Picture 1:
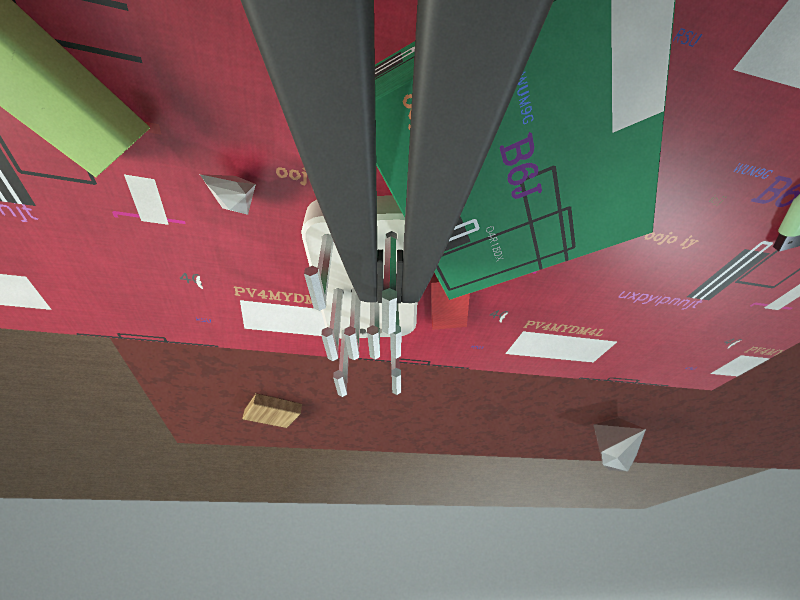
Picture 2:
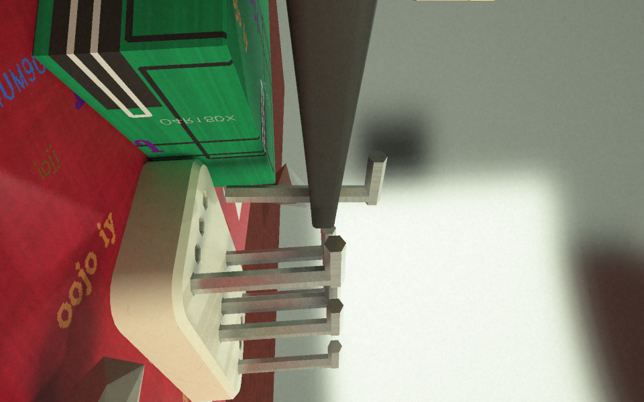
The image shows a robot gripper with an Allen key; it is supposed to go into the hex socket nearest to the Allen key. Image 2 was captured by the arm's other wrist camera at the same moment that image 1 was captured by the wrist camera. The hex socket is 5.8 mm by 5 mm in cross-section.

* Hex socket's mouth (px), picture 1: [391, 236]
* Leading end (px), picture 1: [390, 240]
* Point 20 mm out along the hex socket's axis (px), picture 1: [393, 265]
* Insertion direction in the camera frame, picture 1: [-0.03, -0.73, 0.68]
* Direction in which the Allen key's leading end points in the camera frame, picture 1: [0.02, -0.76, 0.65]
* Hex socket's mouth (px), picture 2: [205, 200]
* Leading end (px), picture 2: [226, 194]
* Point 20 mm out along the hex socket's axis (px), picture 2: [268, 196]
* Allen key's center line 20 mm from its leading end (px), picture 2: [290, 193]
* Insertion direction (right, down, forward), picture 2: [-1.00, 0.06, -0.02]
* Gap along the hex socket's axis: 7.3 mm
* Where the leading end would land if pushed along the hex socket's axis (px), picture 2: [202, 195]
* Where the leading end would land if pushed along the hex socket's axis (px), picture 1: [390, 231]
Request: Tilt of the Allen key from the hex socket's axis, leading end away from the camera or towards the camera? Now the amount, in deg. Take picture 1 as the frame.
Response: 2° towards
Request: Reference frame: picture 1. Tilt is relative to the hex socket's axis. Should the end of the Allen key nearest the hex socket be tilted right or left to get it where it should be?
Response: left
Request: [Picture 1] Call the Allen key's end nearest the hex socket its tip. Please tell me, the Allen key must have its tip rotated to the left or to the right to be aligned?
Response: To the left.
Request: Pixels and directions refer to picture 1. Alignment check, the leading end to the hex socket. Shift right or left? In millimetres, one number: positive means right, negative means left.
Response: 0.6
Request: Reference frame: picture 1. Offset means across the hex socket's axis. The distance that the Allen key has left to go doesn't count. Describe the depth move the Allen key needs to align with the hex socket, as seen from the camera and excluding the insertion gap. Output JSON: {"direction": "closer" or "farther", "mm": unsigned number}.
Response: {"direction": "farther", "mm": 3.2}
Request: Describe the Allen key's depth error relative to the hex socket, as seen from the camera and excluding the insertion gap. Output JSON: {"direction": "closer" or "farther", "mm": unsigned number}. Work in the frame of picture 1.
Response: {"direction": "closer", "mm": 3.2}
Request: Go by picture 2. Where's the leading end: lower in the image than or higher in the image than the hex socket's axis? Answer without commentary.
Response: Higher
